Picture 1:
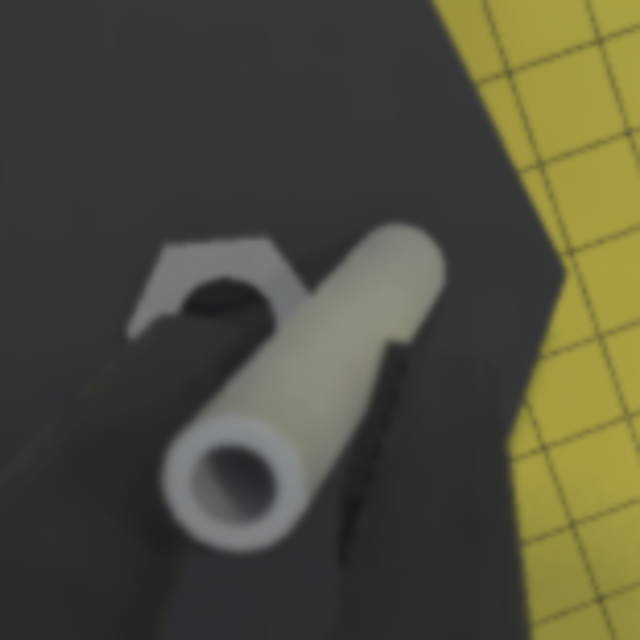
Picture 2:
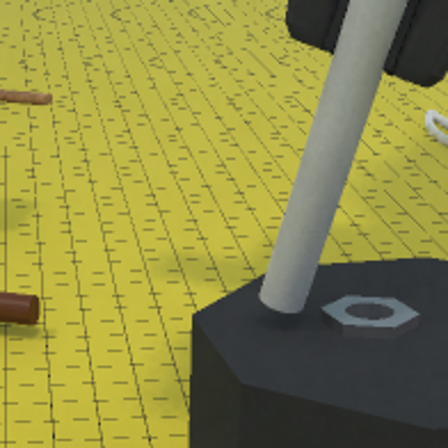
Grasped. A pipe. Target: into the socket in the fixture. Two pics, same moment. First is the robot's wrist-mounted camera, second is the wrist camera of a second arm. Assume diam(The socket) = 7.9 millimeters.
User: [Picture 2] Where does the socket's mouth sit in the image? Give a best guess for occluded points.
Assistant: (369, 311)
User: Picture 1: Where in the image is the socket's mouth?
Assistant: (227, 324)
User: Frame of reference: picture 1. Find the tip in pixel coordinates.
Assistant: (399, 269)
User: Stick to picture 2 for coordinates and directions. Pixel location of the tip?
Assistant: (281, 300)
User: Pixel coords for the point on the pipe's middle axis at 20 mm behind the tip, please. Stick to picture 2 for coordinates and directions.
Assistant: (321, 177)
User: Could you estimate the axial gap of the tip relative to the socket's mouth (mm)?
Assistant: 2.2
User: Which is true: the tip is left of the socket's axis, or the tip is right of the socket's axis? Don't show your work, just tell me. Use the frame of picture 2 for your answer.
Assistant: left
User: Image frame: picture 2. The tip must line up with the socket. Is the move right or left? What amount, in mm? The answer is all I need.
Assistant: 14.2 mm right
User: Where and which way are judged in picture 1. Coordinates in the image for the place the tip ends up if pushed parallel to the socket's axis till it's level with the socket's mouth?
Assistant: (396, 262)
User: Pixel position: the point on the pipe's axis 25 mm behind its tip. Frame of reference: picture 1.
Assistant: (355, 327)
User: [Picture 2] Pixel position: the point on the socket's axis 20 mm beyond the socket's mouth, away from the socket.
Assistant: (385, 180)
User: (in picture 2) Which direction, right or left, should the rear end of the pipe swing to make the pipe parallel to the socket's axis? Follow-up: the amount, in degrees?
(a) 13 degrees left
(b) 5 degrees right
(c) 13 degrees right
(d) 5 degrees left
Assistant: a
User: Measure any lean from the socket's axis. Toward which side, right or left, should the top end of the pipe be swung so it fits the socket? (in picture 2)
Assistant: left
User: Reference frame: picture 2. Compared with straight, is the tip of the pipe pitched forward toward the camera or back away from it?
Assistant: The tip is pitched back away from the camera.
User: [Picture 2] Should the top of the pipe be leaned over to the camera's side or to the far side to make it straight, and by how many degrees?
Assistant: To the far side, 7 degrees.
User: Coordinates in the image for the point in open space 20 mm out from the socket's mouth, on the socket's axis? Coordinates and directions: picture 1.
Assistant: (243, 403)
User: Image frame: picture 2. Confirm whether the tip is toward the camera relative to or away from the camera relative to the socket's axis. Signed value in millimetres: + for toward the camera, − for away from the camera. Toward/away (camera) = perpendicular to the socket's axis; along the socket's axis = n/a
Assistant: 3.6
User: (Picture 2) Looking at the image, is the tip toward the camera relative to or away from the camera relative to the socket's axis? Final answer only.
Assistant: toward
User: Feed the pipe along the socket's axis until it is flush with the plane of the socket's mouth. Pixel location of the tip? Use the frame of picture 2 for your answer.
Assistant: (280, 314)
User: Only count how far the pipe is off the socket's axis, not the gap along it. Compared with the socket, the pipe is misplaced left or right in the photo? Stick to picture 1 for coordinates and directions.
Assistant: Right
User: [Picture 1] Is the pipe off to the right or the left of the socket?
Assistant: It's off to the right.
